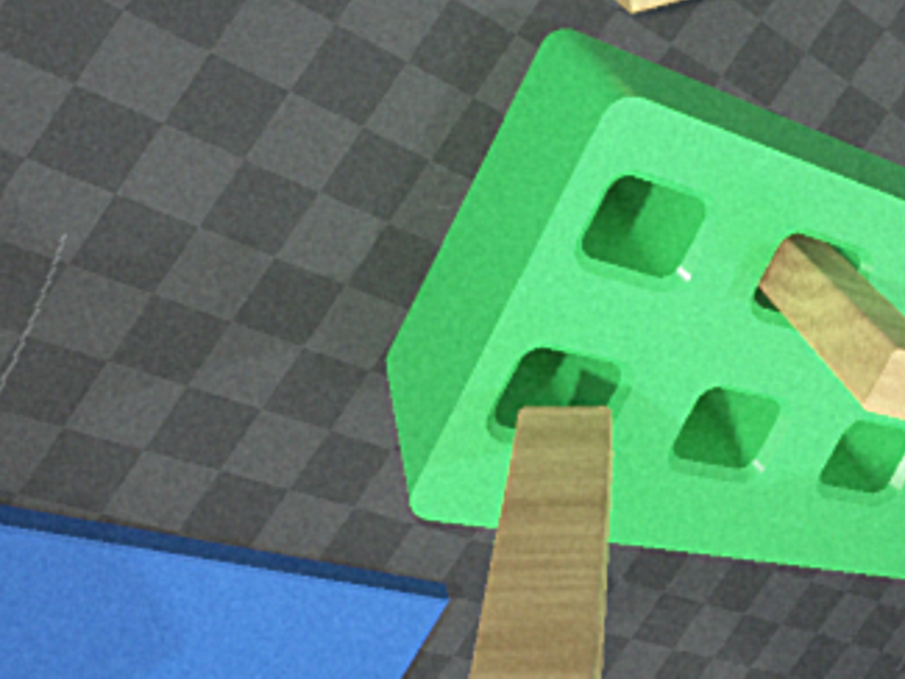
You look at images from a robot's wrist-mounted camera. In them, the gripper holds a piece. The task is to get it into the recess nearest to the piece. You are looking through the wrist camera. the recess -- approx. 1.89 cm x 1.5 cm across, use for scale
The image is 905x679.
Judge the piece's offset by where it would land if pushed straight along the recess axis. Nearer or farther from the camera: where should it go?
nearer
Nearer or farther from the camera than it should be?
farther
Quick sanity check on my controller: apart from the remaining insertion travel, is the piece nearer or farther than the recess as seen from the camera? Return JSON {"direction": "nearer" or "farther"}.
{"direction": "farther"}
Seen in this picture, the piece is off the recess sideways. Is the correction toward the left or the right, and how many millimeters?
Toward the right, 1.4 mm
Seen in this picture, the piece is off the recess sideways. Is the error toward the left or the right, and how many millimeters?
Toward the left, 1.4 mm
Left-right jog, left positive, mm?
-1.4 mm
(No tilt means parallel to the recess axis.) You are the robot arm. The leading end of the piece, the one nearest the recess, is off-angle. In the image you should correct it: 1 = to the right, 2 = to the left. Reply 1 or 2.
2
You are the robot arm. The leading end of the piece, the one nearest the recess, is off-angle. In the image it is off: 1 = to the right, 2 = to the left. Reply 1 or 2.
1
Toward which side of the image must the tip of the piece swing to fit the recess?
Left
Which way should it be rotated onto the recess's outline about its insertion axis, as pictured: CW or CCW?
CW
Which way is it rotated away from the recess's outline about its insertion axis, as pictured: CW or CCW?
CCW
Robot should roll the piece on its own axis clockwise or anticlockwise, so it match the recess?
clockwise
